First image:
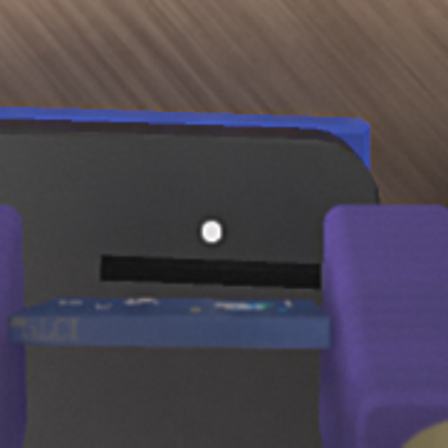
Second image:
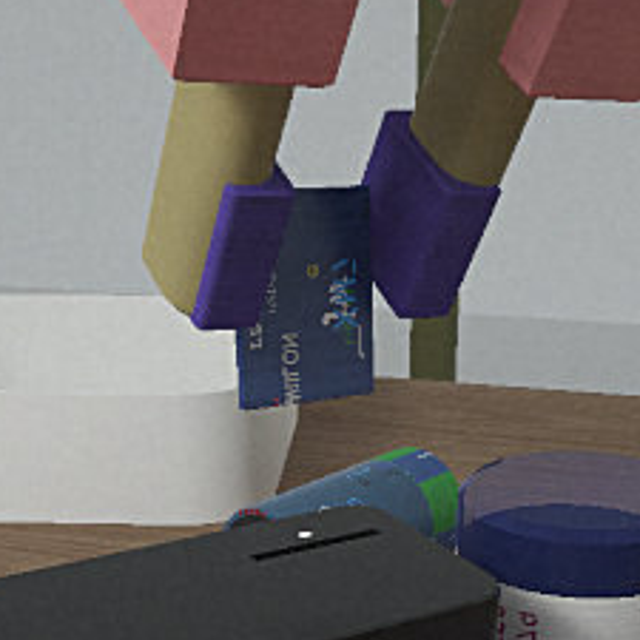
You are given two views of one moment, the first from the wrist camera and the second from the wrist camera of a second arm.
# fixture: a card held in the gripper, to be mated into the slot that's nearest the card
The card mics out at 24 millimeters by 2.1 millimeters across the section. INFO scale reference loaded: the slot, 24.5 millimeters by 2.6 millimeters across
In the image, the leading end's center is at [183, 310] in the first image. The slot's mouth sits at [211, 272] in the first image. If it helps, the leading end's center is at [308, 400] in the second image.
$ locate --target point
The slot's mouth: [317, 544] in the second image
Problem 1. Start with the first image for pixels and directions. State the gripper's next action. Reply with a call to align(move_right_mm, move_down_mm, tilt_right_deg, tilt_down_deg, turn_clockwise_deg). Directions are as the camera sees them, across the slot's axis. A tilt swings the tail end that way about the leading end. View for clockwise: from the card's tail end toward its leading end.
align(1.3, -0.1, -2, 6, 1)
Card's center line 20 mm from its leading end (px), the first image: [175, 322]
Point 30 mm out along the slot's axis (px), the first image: [194, 318]
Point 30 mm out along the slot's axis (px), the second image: [315, 370]
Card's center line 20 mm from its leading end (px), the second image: [303, 271]
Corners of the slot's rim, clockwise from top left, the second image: [250, 555], [374, 528], [382, 532], [257, 560]
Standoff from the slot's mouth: 25.3 mm
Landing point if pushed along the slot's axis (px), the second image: [310, 545]
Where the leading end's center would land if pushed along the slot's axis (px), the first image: [198, 273]

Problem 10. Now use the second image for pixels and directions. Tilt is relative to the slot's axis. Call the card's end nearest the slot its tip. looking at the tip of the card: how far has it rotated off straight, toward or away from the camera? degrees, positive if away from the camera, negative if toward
-6°
